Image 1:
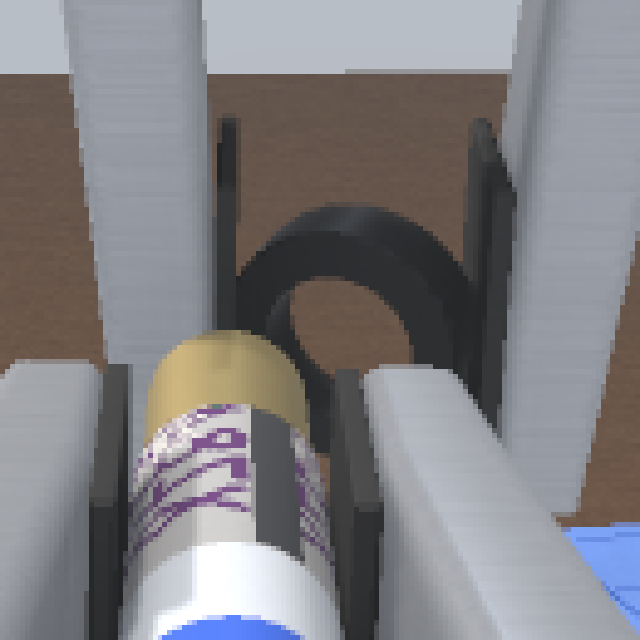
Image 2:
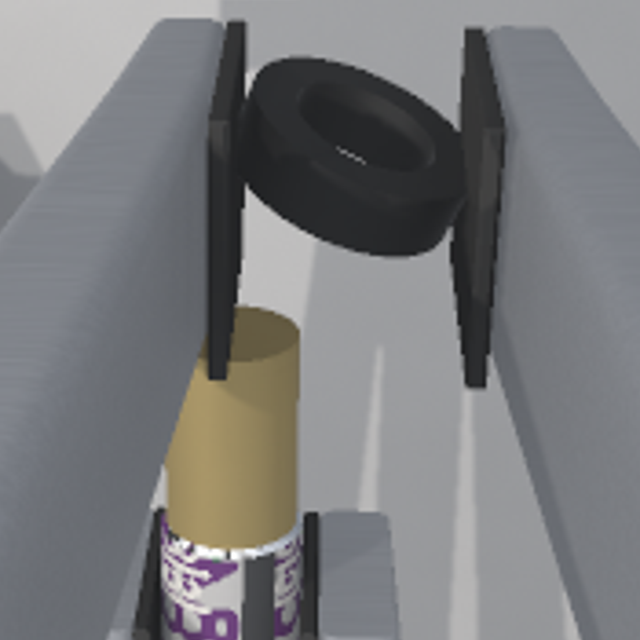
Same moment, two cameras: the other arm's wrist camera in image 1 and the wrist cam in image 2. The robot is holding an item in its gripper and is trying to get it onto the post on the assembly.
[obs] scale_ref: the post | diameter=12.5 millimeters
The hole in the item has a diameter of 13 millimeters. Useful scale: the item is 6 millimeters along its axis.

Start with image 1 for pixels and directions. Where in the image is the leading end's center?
(337, 350)

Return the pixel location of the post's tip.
(226, 407)

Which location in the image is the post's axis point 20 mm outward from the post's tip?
(225, 334)

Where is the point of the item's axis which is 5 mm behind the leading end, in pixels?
(357, 325)

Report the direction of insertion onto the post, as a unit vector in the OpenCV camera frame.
[-0.02, 0.42, -0.91]

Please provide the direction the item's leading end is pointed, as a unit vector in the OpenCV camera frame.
[-0.39, 0.53, -0.75]

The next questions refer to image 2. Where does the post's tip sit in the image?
(231, 332)

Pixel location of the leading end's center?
(337, 184)

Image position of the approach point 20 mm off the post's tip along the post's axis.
(231, 124)

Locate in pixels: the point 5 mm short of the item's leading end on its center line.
(360, 138)

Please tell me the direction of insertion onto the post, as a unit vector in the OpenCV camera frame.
[0.00, 0.92, 0.39]

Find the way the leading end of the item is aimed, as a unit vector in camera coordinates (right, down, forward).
[-0.36, 0.77, 0.53]

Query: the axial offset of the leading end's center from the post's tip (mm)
14.7 mm

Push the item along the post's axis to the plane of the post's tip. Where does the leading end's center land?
(333, 336)

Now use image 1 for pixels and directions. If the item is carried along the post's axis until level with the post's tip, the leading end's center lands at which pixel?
(346, 405)

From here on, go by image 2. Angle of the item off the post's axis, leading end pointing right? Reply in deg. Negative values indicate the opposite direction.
-22

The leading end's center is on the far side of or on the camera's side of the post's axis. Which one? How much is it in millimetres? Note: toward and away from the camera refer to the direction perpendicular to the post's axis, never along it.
camera's side, 0.6 mm

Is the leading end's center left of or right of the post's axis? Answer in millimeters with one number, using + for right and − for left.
9.3

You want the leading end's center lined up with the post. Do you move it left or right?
left

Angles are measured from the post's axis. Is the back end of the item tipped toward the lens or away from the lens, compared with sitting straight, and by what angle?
Toward the lens, 11°

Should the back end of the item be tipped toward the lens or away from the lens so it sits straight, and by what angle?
Away from the lens, 11°
